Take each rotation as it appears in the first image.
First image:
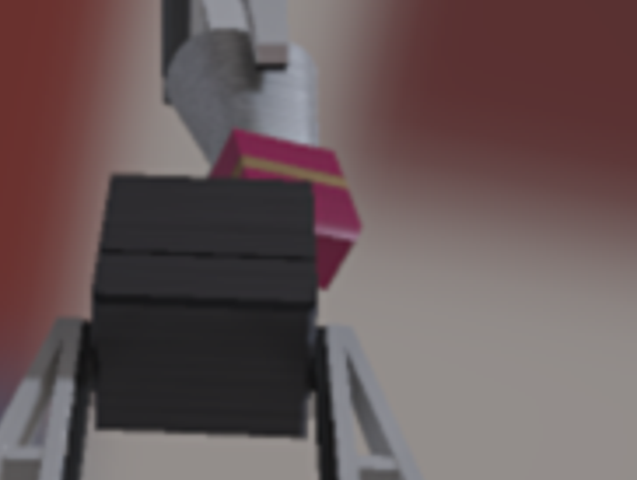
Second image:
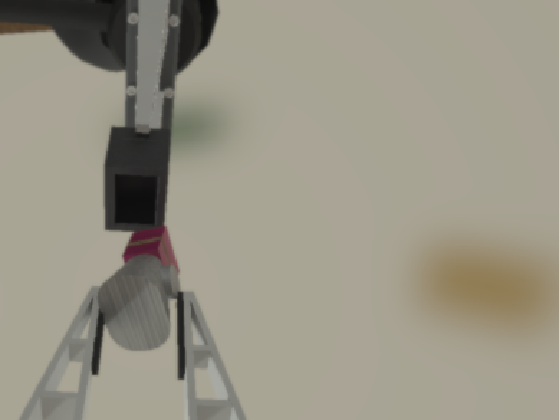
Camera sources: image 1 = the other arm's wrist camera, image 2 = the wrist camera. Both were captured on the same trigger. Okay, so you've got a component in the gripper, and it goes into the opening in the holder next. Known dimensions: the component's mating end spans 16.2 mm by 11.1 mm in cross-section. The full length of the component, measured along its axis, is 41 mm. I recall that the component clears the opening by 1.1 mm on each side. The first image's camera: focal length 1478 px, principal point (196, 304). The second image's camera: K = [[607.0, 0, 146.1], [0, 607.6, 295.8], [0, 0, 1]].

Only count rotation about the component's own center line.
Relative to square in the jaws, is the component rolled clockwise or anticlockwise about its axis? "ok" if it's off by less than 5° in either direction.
clockwise
